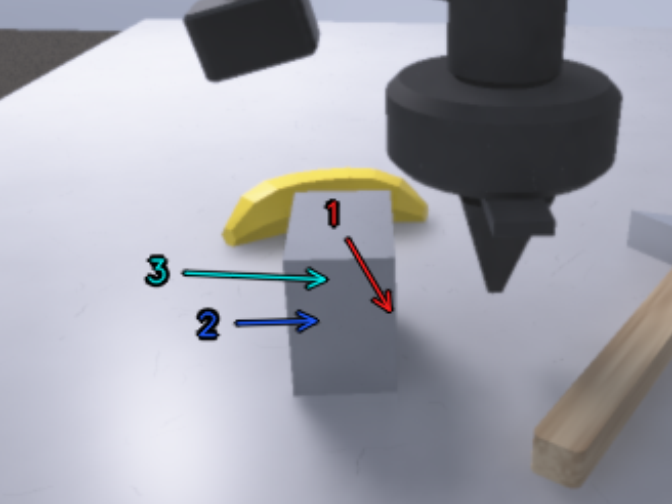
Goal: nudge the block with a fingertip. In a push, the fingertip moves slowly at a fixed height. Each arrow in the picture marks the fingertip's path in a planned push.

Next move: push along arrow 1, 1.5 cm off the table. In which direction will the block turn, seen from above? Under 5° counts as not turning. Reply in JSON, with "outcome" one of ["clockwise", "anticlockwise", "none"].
{"outcome": "clockwise"}

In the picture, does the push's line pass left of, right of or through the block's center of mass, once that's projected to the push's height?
Right of it

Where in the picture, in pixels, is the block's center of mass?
[344, 288]

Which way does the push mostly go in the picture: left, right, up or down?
down

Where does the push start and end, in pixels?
From [347, 239] to [389, 309]
